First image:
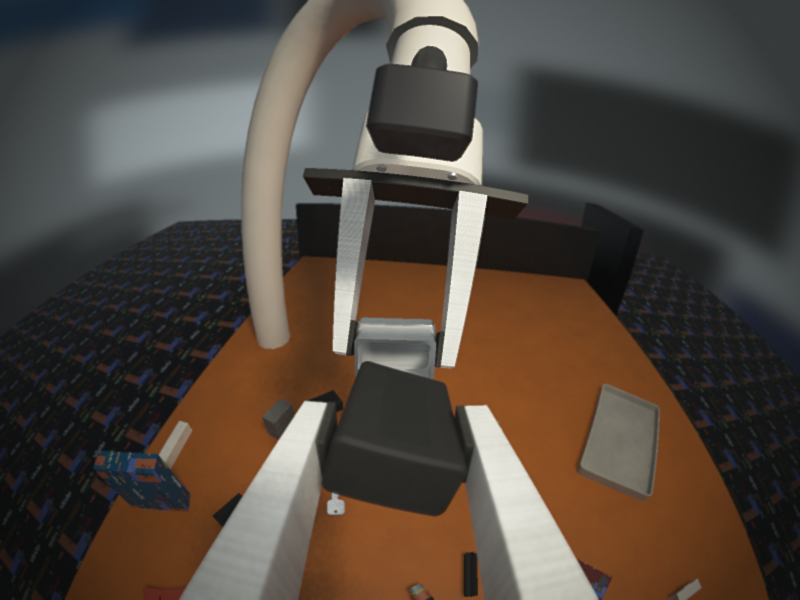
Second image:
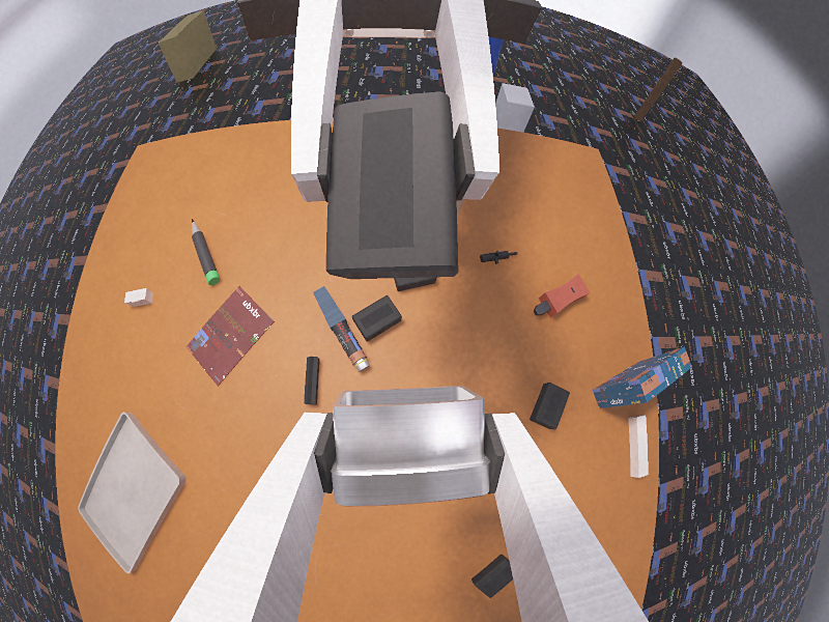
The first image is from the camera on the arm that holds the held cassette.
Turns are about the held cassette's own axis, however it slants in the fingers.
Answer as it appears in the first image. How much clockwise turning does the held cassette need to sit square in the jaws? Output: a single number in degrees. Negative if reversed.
-16
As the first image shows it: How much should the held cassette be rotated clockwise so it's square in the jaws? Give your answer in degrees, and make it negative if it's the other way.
-16
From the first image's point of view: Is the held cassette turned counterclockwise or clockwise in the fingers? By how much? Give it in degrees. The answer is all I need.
Clockwise, 16°
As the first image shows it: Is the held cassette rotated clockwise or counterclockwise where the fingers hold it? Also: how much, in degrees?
Clockwise, 16°
